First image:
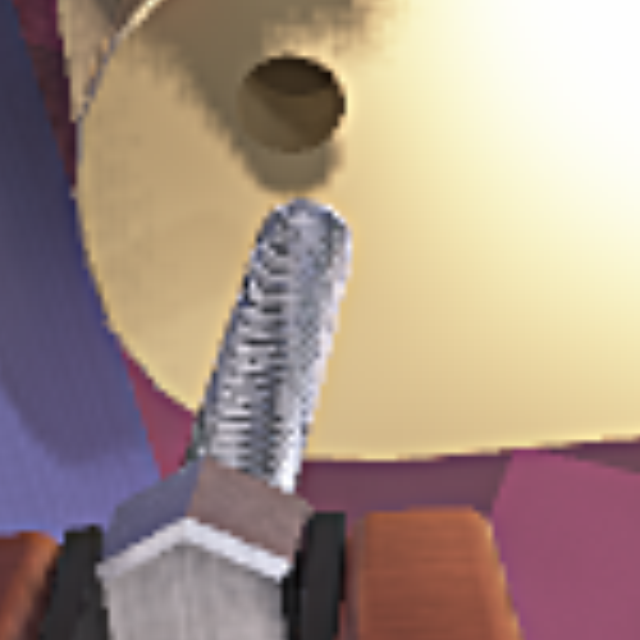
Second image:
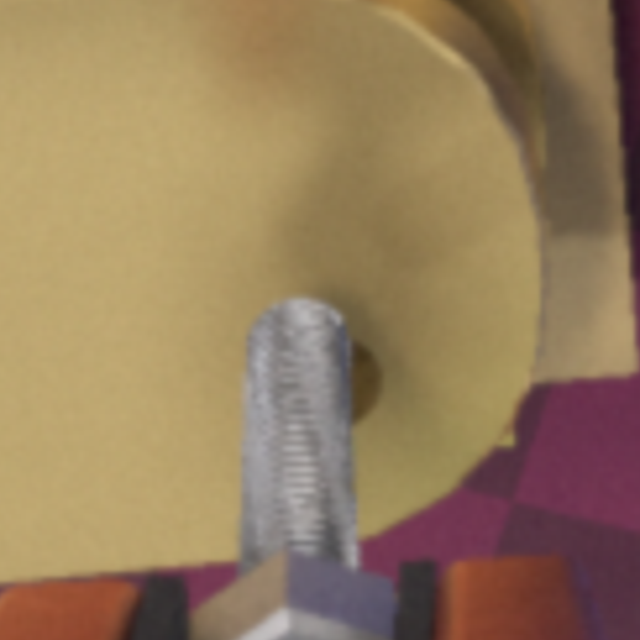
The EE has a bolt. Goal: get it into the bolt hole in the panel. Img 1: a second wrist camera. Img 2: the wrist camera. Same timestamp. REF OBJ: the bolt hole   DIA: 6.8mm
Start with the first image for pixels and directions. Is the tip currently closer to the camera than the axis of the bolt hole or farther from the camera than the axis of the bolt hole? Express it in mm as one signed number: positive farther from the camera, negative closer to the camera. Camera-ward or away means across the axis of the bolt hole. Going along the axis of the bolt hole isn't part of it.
6.0
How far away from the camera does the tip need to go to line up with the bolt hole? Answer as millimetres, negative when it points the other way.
-6.0
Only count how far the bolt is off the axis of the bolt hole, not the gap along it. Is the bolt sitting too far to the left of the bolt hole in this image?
No
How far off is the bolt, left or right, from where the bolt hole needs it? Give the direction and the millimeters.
1.9 mm right
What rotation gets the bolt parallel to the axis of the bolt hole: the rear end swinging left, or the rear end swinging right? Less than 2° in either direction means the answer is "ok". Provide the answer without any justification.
Right
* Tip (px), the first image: (306, 239)
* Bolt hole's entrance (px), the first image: (290, 104)
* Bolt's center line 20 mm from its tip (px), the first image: (245, 452)
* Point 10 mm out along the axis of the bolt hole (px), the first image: (280, 190)
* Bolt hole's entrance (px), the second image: (327, 382)
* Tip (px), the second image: (297, 340)
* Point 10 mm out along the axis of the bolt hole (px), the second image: (312, 477)
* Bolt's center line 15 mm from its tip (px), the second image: (298, 491)
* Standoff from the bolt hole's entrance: 5.5 mm
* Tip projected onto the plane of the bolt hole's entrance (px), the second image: (306, 293)
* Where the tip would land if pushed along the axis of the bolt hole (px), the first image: (311, 191)
